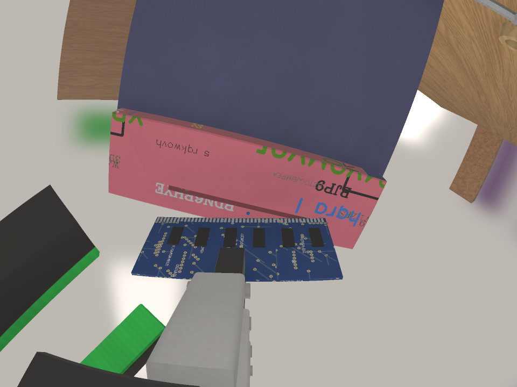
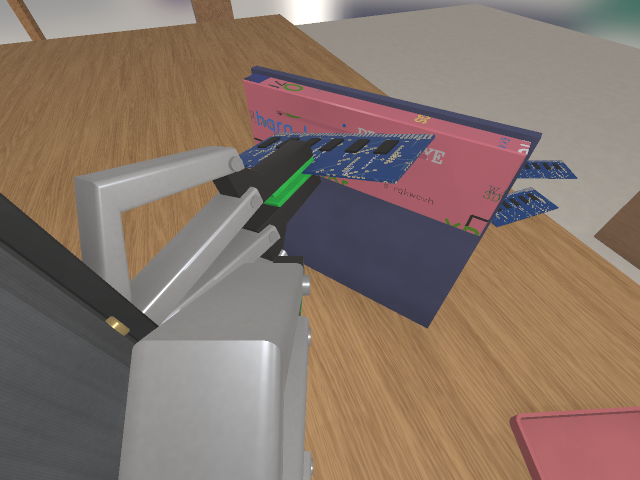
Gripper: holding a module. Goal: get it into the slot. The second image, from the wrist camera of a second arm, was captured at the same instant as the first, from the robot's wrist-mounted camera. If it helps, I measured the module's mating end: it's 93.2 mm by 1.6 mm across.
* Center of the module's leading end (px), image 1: (239, 219)
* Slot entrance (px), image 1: (249, 206)
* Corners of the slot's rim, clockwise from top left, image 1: (170, 185), (326, 222), (324, 226), (170, 190)
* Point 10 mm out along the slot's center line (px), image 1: (249, 216)
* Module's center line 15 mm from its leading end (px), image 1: (237, 237)
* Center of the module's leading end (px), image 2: (343, 134)
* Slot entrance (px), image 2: (343, 132)
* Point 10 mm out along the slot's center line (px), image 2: (334, 140)
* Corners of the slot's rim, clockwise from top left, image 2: (278, 110), (425, 154), (423, 159), (278, 115)
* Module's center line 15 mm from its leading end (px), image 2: (328, 145)
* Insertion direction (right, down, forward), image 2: [0.54, -0.64, 0.55]
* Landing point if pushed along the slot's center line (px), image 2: (351, 127)
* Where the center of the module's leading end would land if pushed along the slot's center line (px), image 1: (240, 211)
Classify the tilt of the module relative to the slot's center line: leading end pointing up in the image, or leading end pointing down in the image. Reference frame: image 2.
Down
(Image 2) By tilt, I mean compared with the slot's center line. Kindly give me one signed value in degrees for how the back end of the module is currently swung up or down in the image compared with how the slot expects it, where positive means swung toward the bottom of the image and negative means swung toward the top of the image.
-3°
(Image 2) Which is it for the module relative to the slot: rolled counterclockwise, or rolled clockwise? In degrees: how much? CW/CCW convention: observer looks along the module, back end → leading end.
15° counterclockwise
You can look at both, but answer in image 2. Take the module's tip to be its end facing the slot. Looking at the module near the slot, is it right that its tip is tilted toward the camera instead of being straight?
No
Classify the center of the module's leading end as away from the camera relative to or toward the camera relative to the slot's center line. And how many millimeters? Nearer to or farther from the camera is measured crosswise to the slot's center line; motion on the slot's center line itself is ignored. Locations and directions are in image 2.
6 mm toward
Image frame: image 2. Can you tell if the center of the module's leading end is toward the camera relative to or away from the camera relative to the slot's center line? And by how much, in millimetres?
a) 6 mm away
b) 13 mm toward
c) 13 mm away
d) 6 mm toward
d
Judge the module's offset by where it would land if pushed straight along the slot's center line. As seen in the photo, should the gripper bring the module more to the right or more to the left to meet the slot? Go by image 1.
It should bring it more to the right.
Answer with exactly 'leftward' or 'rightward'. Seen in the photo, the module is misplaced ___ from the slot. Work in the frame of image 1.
leftward
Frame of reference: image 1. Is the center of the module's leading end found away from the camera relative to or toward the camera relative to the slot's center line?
Away
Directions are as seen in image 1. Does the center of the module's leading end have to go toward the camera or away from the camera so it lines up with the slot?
Toward
